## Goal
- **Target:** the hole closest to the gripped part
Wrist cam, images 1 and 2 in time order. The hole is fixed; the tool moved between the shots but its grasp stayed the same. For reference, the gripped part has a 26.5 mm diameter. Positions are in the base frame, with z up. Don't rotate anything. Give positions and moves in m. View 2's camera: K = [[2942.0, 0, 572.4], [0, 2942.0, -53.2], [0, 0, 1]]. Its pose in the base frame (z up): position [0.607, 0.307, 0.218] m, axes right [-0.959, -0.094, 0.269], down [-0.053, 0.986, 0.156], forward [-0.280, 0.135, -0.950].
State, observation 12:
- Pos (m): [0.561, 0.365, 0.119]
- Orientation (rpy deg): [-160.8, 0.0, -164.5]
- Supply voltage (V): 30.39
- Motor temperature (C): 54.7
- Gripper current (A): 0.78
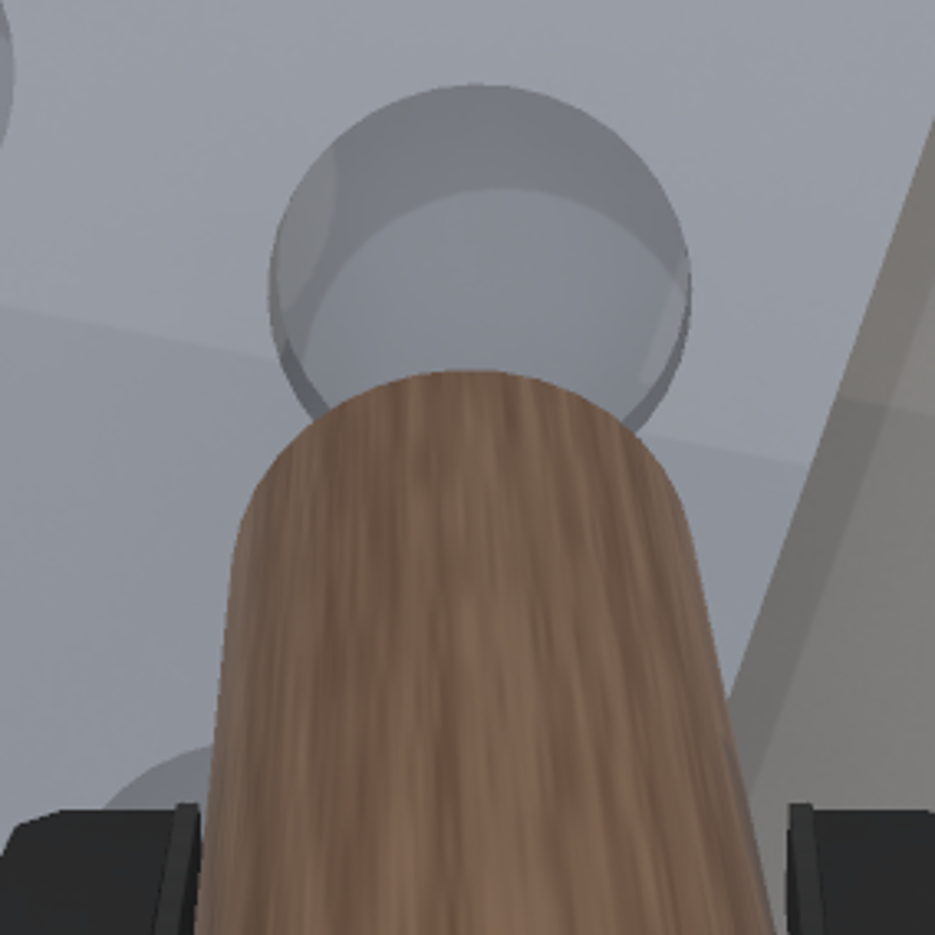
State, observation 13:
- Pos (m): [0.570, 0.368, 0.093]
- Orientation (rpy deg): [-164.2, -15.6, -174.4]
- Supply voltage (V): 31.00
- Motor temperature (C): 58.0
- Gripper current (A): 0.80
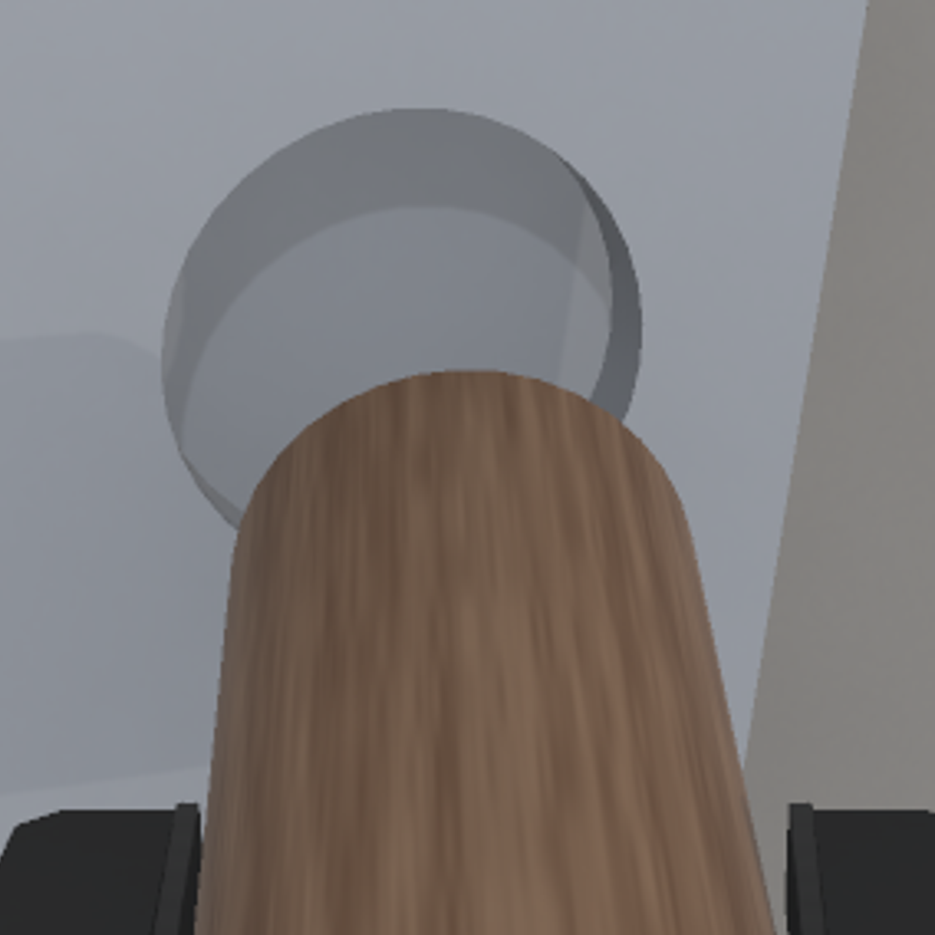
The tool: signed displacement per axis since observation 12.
[0.009, 0.003, -0.026]

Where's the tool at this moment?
[0.570, 0.368, 0.093]

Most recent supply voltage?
31.00 V
